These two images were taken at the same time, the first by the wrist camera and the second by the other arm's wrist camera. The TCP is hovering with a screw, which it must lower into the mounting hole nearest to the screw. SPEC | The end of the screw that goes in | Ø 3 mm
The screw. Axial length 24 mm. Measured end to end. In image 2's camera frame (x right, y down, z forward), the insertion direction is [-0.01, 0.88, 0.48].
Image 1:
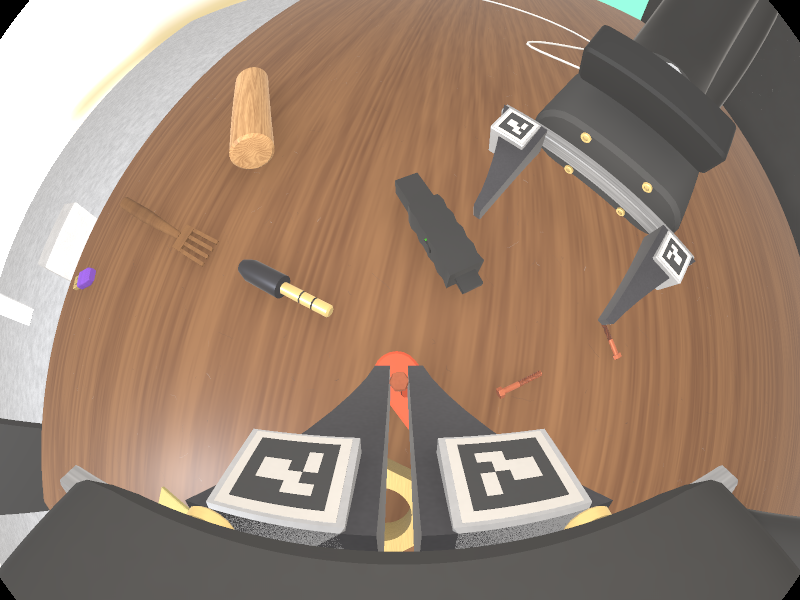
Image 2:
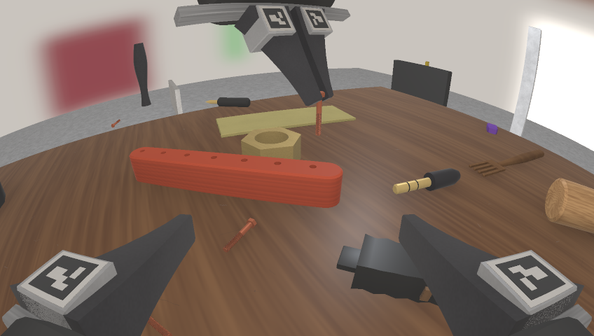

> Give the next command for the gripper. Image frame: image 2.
Swing the screw's tail end 3° farther from the camera, pivoting on its lower end. Move the screw 2.2 mm left and 0.7 mm closer to the camera. Then guide it straight in.
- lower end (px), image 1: (398, 387)
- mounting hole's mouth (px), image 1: (406, 392)
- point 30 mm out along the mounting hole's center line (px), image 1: (404, 389)
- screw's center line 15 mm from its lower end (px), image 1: (399, 383)
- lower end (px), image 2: (318, 134)
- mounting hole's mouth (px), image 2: (312, 166)
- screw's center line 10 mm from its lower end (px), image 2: (318, 117)
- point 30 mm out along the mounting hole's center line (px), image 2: (314, 115)
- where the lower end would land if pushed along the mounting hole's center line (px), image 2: (316, 166)
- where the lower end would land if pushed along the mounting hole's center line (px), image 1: (400, 389)

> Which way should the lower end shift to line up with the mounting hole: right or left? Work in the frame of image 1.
right
